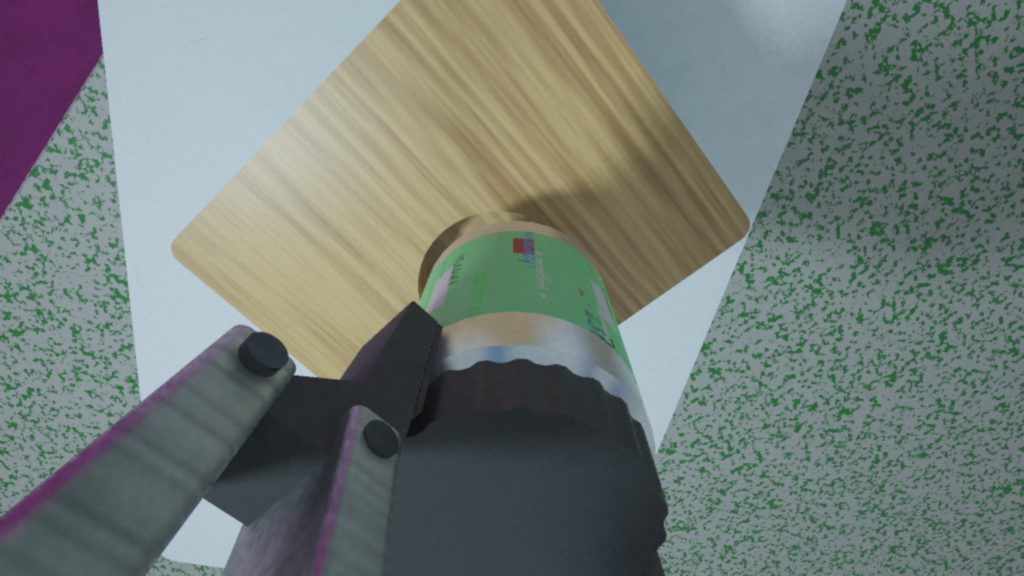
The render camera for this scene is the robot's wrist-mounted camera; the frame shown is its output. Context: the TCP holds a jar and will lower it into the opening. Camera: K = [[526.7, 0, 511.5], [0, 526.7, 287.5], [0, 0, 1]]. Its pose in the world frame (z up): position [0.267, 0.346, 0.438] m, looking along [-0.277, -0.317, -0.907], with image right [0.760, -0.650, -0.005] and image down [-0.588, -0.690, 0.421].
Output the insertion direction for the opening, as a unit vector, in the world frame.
[0.00, 0.00, -1.00]
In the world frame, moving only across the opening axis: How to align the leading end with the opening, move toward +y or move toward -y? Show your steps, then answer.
Move to the right ≈ -4.8 mm, along [0.74, -0.67, 0.00]
Move further from the camera ≈ 5.4 mm, along [-0.67, -0.74, 0.00]
y: -4.8 × -0.67 + 5.4 × -0.74 = -0.8 mm
Final answer: -y
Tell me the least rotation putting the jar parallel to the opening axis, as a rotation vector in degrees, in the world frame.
[-1, 1, 0]
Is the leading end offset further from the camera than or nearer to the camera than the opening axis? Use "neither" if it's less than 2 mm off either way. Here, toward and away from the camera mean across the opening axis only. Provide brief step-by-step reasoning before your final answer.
Leading end at [515, 303], opening at [499, 290]
Gap along the axis ≈ 19.7 mm
Pushed straight in, it lands at [515, 275]
Its miss has a component of 15.2 px nearer to the camera
Scale that way ≈ 2.81 px/mm
Offset = 15.2 / 2.81 = 5.4 mm
Final answer: nearer
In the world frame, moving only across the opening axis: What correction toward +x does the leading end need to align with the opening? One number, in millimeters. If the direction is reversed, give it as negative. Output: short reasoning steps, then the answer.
Move to the right ≈ -4.8 mm, along [0.74, -0.67, 0.00]
Move further from the camera ≈ 5.4 mm, along [-0.67, -0.74, 0.00]
x: -4.8 × 0.74 + 5.4 × -0.67 = -7.2 mm
Final answer: -7.2
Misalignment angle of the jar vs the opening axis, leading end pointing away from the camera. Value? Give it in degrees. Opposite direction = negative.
-1
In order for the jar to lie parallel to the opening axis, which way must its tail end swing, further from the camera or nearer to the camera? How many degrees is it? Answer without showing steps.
nearer, 1°
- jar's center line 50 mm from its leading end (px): [513, 417]
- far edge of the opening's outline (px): [498, 359]
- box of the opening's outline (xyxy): [418, 211, 581, 359]
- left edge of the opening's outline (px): [418, 287]
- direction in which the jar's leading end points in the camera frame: [0.01, -0.44, 0.90]
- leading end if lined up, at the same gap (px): [498, 319]
